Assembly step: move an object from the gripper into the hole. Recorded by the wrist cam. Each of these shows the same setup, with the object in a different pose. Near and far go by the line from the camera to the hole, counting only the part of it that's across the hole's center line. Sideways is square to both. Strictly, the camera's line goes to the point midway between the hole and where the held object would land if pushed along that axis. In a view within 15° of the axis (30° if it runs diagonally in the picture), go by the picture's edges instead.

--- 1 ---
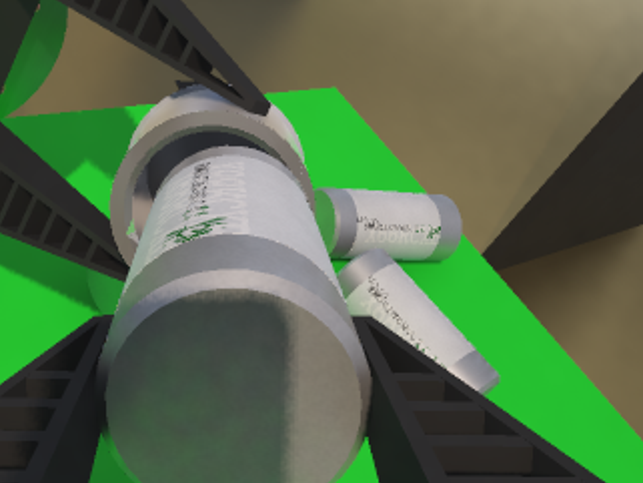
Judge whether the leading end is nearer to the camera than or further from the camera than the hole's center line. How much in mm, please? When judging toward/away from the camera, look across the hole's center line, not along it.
0 mm

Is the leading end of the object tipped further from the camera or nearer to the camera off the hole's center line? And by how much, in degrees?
0°

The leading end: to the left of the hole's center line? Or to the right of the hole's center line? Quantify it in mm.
right, 5 mm
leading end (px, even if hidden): (230, 221)

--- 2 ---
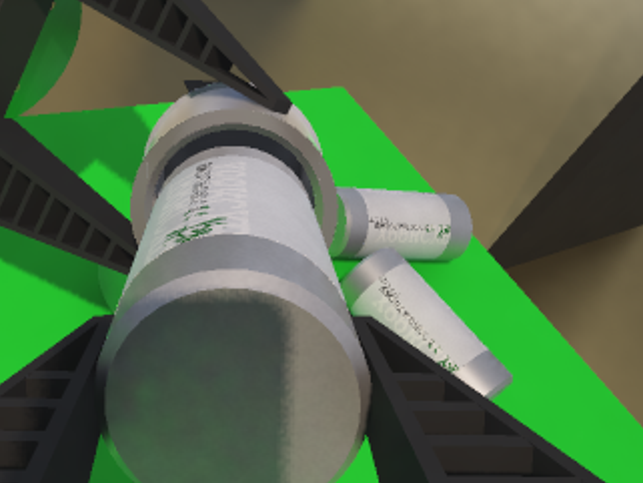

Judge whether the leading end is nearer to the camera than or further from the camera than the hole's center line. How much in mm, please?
0 mm

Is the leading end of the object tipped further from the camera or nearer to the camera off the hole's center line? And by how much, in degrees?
0°

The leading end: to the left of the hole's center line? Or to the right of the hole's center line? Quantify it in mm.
0 mm
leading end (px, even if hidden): (232, 222)

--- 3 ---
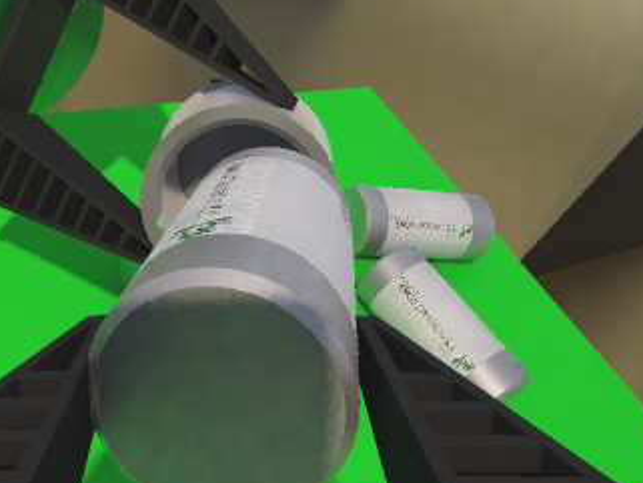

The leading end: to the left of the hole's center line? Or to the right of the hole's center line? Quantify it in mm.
right, 9 mm
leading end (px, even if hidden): (269, 223)

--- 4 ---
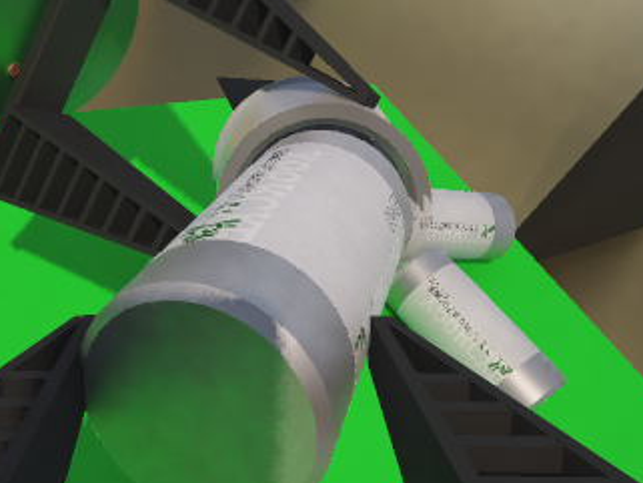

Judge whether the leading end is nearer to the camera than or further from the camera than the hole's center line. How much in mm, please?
nearer, 2 mm

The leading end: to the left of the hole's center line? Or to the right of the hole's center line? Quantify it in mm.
right, 1 mm
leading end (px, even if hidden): (326, 207)

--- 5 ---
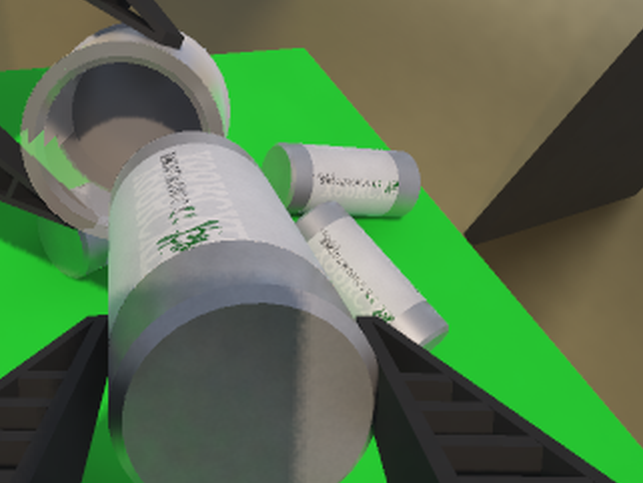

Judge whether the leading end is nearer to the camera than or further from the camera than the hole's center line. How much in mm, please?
further, 6 mm

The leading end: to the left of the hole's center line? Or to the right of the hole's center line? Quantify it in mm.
right, 22 mm
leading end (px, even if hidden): (189, 206)
